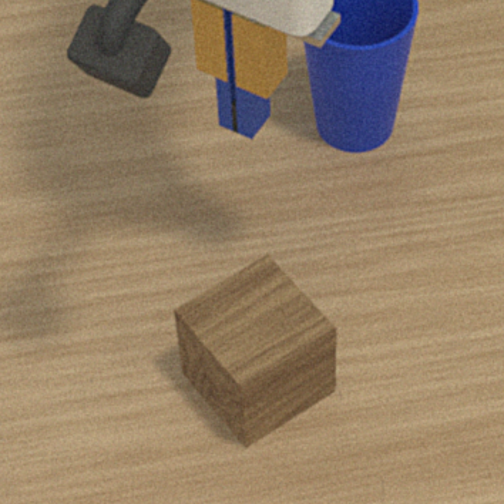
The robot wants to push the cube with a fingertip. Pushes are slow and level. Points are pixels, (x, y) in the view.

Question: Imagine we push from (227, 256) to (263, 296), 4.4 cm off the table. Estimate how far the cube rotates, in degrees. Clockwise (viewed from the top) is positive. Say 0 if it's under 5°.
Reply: 17
